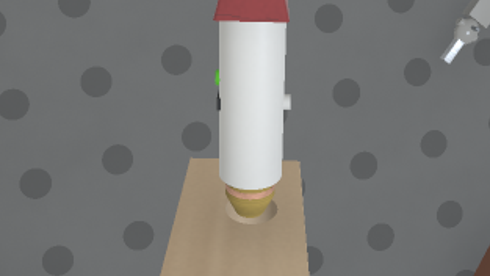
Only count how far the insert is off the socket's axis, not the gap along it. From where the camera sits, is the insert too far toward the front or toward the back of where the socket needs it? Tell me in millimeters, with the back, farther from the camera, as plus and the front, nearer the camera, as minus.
-2 mm
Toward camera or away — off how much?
2 mm toward the camera.
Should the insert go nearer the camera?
No
